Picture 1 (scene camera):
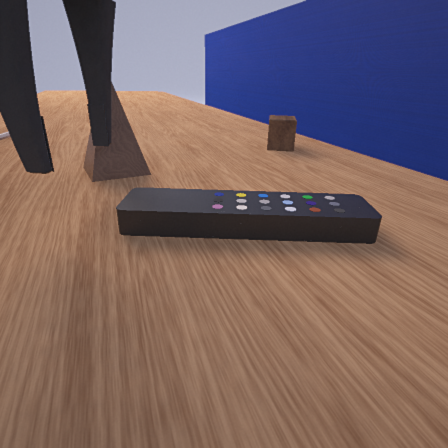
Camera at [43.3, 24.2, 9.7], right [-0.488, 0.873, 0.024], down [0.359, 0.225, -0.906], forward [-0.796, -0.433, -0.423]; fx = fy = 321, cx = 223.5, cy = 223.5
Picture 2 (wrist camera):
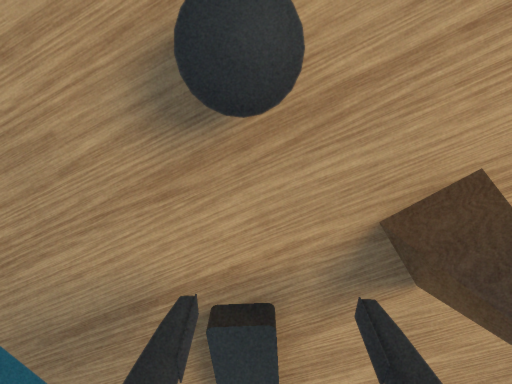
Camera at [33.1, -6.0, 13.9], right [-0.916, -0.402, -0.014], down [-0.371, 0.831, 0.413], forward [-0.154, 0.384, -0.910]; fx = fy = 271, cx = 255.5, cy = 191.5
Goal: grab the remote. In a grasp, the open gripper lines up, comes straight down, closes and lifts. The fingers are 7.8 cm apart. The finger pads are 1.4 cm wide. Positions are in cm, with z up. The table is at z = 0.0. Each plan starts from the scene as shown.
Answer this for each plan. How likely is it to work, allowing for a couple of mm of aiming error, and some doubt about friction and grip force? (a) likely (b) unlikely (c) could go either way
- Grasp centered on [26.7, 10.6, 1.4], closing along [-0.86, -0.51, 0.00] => a
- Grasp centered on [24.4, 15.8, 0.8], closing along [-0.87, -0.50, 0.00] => a
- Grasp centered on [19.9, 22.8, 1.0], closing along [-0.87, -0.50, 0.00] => a
